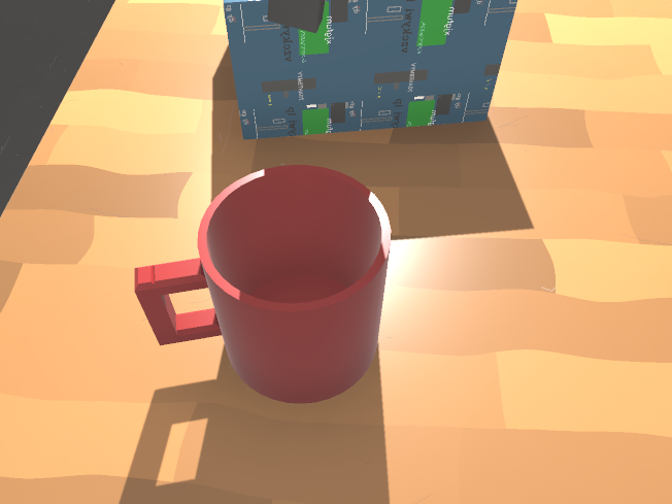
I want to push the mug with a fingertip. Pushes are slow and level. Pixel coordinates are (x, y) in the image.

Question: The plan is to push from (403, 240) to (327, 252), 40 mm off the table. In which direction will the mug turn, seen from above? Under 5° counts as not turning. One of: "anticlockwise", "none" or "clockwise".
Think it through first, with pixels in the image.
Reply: In the image, it goes mostly left.
The center of mass is at (285, 298). Projected to the push's height, it's at (284, 287).
The push's line passes above the center of mass.
Pushing left, above the center of mass, turns it counterclockwise.
Answer: anticlockwise
